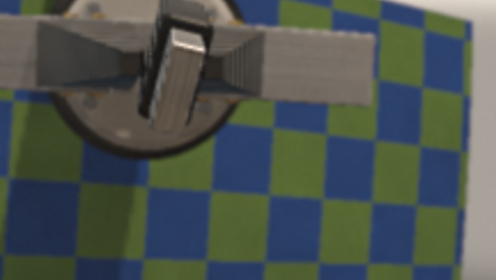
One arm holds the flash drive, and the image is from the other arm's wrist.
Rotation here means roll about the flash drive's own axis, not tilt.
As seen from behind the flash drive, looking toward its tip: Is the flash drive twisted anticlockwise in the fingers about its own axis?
Yes
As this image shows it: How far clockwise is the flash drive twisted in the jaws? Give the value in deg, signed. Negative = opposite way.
+11.0
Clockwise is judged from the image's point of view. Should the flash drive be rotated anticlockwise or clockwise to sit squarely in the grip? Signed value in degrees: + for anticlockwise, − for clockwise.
+11.0
